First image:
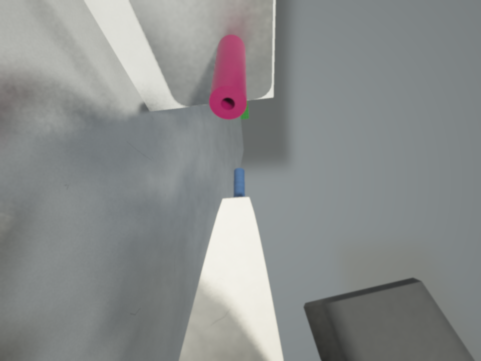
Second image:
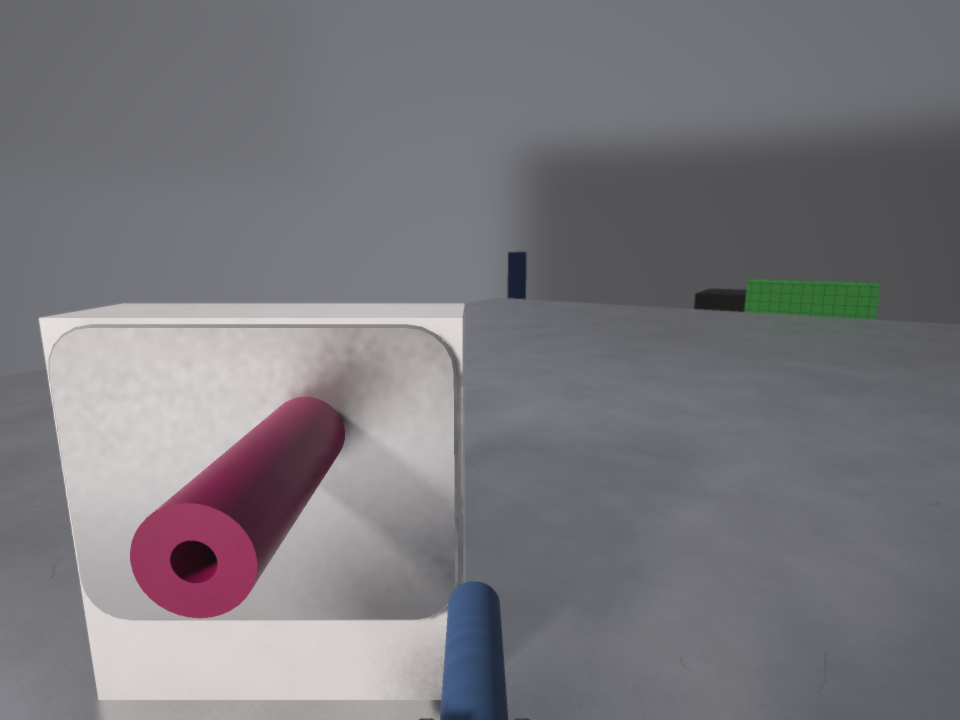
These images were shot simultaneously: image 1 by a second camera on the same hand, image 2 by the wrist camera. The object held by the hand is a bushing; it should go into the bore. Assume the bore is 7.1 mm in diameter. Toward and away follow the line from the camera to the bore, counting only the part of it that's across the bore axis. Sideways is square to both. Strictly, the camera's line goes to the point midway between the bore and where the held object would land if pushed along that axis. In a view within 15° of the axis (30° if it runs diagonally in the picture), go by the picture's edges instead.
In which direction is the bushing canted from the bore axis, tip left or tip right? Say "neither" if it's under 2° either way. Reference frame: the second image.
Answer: neither

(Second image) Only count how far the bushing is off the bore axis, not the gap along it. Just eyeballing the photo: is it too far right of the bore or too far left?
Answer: It's too far right.

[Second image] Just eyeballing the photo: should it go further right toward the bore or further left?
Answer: It should go further left.

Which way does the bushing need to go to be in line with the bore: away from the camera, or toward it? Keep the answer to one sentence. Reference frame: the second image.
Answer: It needs to go away from the camera.

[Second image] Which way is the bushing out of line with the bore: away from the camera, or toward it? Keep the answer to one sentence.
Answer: It is out of line toward the camera.
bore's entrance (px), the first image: (228, 104)
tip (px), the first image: (239, 171)
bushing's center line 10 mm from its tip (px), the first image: (239, 183)
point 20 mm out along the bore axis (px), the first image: (226, 131)
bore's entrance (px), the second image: (193, 562)
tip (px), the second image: (474, 604)
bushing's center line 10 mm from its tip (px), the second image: (474, 659)
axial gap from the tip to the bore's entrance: 11 mm
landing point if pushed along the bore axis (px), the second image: (474, 559)
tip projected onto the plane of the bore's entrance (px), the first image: (239, 158)
